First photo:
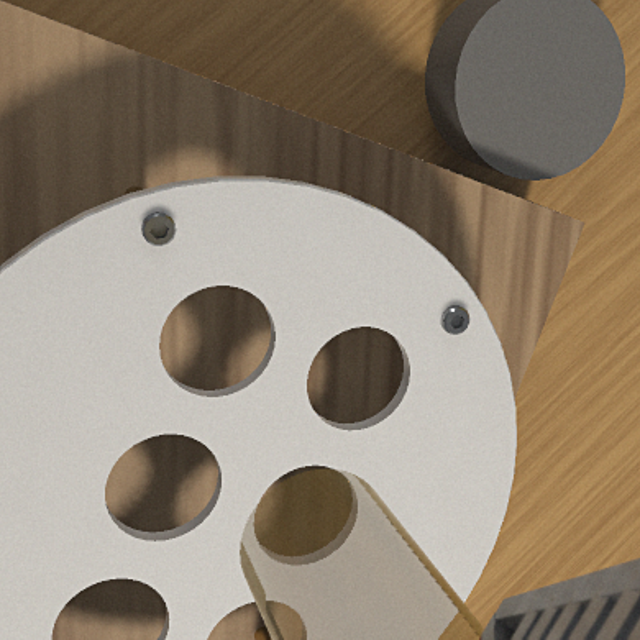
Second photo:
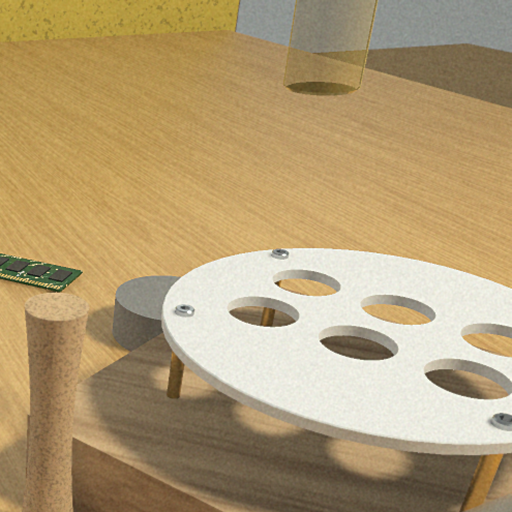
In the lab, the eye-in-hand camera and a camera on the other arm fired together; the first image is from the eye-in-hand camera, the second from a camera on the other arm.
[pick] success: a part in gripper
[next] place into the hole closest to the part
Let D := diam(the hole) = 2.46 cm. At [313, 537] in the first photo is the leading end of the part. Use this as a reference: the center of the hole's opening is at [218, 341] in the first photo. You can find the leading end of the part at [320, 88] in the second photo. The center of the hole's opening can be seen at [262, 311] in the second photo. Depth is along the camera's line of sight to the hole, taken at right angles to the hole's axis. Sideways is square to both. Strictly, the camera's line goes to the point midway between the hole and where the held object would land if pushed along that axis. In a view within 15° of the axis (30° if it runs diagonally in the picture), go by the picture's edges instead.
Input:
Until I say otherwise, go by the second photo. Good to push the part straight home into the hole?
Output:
No. Shift the part 4 mm to the left and 2 mm further from the camera. Then push it straight in.
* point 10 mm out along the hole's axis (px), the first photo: [228, 357]
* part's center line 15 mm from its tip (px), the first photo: [346, 591]
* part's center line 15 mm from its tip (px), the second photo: [330, 34]
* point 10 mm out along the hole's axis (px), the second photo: [267, 285]
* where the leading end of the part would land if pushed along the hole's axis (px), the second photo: [274, 315]
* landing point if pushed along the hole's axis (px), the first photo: [208, 362]
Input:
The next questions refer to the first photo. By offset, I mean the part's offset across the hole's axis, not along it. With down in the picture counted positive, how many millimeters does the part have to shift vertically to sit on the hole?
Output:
-4 mm
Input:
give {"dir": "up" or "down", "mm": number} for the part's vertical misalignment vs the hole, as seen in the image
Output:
{"dir": "down", "mm": 4}
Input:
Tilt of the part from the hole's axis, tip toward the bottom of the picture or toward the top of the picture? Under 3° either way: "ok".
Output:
ok
